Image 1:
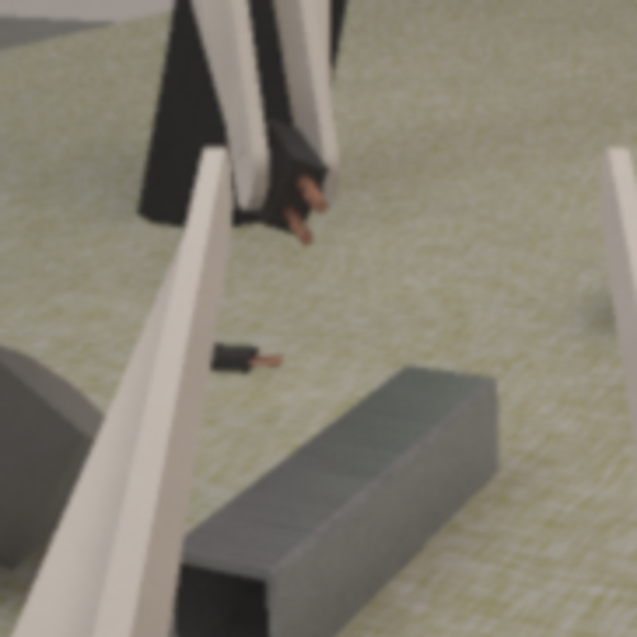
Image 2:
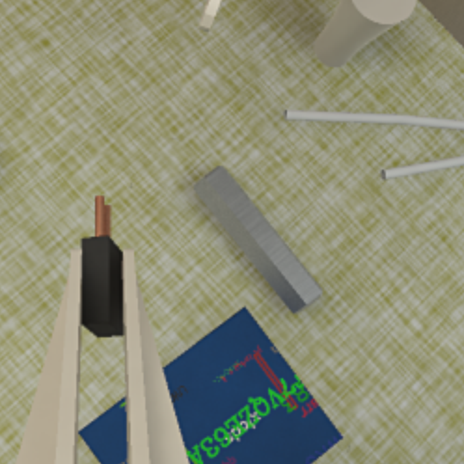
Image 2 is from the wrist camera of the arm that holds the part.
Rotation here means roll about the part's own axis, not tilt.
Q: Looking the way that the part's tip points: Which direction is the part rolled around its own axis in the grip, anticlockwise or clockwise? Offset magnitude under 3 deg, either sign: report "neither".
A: Anticlockwise
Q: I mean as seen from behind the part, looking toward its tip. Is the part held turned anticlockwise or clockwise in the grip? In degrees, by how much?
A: Anticlockwise, 17.3 deg
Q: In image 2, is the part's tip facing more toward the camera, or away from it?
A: Away
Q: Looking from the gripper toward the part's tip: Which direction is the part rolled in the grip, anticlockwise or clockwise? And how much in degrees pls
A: Anticlockwise, 17.3 deg
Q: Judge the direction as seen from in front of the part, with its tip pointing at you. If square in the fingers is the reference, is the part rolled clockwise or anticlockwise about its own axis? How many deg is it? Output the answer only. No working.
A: Clockwise, 17.3 deg
